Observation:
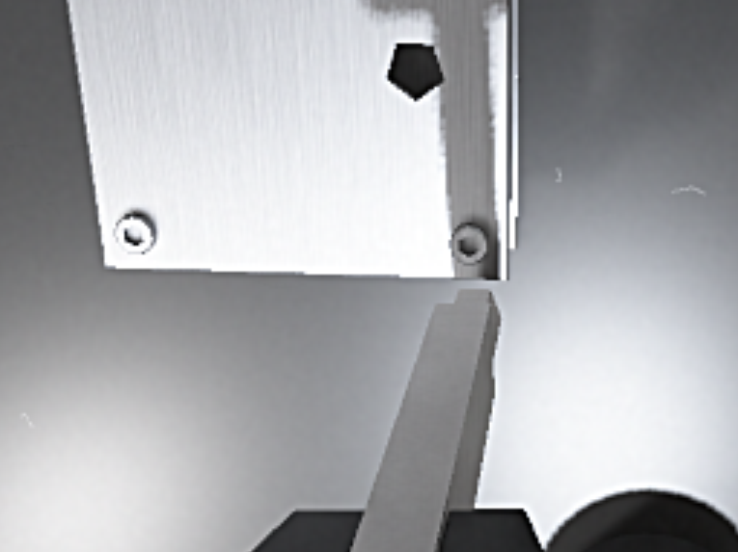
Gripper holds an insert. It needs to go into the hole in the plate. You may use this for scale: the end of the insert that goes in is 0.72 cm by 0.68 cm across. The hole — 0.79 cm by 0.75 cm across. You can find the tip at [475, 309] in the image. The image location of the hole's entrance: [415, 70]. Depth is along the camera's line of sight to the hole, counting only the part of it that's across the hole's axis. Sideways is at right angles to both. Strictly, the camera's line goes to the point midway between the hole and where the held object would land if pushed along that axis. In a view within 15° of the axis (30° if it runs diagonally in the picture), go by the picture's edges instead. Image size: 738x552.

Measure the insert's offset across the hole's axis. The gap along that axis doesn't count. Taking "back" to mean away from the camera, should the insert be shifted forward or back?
forward
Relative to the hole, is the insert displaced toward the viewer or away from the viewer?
Away from the viewer
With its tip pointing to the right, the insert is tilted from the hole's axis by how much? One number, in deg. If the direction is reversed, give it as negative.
-0.1
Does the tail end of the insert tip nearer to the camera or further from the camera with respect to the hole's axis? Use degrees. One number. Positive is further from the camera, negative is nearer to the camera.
-0.7
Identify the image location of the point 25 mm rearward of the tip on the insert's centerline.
[458, 377]
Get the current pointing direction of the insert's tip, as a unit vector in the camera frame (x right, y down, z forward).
[0.01, -0.43, 0.90]
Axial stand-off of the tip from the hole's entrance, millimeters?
Can't tell exactly when looking along the axis: probably 0 to 13 mm. A look from the side would settle it.
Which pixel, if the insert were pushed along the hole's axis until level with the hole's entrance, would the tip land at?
[478, 297]
